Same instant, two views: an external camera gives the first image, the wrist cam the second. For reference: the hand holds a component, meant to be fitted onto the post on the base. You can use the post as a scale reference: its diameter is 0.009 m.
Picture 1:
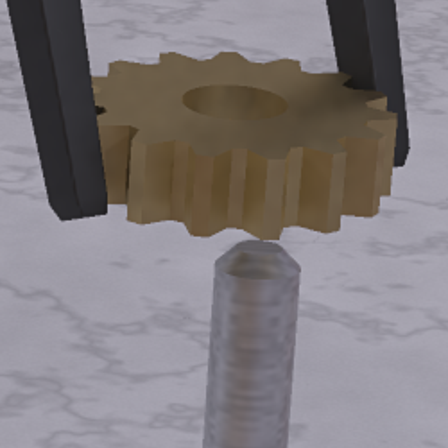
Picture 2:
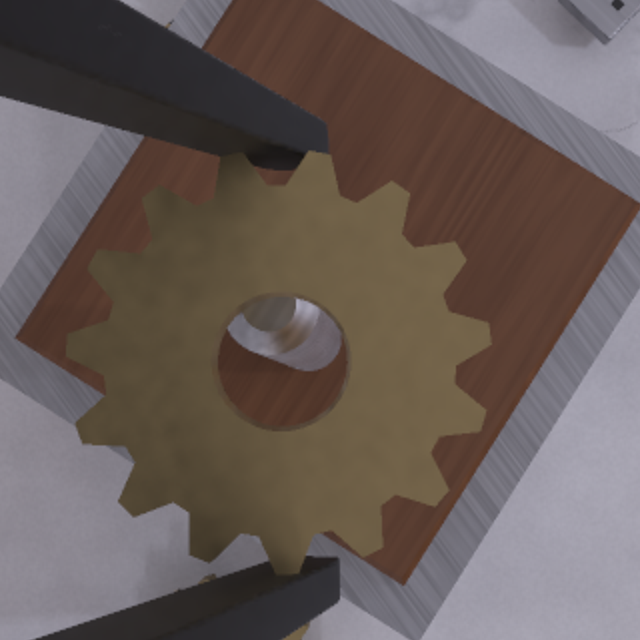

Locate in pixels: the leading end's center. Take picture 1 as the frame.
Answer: [229, 178]

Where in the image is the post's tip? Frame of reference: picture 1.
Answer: [259, 247]

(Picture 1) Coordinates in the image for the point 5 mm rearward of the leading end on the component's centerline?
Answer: [232, 132]

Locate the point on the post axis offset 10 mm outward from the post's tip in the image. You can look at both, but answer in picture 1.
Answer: [265, 154]

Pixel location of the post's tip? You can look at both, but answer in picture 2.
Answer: [268, 304]

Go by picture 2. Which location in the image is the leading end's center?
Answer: [282, 361]

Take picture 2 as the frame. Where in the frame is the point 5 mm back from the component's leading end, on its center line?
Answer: [282, 361]

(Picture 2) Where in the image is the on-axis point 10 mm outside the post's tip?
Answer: [257, 295]

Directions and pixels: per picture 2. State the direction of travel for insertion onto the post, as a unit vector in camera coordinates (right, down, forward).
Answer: [-0.01, 0.04, 1.00]

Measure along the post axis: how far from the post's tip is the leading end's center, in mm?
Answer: 8.5 mm

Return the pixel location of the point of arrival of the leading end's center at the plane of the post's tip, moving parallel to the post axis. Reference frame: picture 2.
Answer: [290, 364]

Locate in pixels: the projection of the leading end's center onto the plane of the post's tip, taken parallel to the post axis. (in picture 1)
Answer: [223, 259]

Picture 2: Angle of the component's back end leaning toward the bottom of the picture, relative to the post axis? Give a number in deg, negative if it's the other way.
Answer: 2

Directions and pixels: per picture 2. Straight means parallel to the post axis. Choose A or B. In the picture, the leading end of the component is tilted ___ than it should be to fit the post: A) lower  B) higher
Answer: B

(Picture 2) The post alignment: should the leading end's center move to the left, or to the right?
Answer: Left

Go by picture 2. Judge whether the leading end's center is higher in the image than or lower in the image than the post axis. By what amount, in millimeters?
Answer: Lower, 5.4 mm

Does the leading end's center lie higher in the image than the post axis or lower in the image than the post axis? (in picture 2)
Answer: Lower

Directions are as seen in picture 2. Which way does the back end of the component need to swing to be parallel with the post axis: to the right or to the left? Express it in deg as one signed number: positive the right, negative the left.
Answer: -4

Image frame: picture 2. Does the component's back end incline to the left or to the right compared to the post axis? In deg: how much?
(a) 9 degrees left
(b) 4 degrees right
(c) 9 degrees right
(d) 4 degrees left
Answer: b

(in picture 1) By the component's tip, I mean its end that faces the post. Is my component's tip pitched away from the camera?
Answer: Yes.

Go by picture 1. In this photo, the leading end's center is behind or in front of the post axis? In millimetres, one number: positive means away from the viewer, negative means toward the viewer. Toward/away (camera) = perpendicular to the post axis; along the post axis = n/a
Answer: -4.6

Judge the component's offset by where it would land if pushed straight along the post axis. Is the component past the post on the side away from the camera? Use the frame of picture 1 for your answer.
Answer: No
